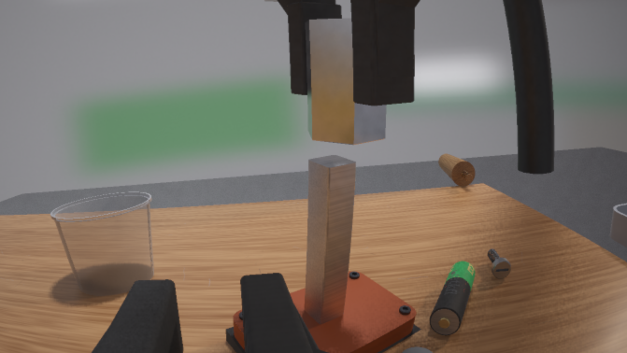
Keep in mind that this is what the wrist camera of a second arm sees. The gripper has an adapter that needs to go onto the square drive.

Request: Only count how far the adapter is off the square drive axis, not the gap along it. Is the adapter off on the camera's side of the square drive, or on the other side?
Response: the other side
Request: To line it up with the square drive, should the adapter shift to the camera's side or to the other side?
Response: the camera's side
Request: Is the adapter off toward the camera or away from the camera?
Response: away from the camera
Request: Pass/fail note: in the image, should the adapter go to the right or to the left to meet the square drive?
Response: To the left
